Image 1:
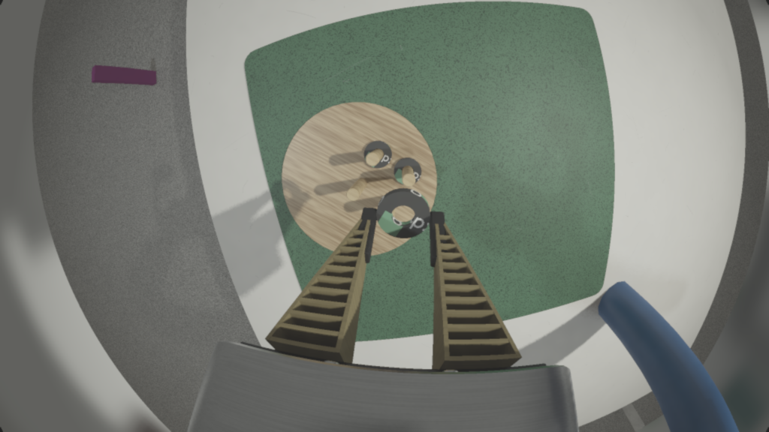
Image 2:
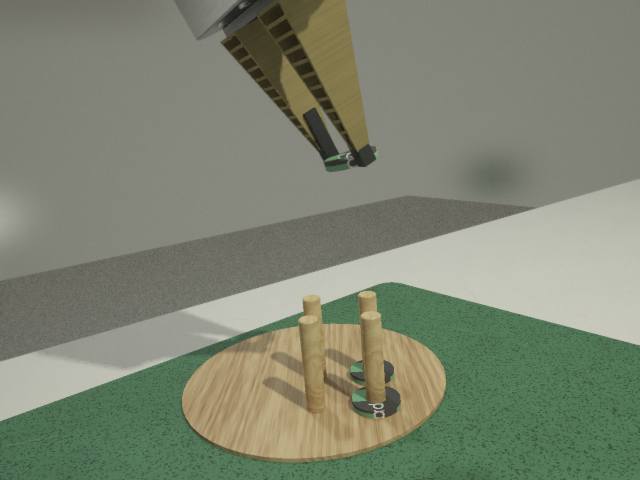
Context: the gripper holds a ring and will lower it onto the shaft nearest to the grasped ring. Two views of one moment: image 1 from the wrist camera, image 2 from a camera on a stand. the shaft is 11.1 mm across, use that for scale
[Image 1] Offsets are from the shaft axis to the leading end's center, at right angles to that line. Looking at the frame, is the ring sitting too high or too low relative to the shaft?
Too low
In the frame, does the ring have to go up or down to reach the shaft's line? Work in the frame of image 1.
It has to go up in the frame.
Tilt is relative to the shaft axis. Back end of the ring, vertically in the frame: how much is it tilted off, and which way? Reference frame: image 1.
12.4°, down
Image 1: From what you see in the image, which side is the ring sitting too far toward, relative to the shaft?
The left
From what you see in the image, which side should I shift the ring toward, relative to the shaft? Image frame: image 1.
The right
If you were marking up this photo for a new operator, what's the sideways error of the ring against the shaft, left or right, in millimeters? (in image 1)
Left, 4.4 mm
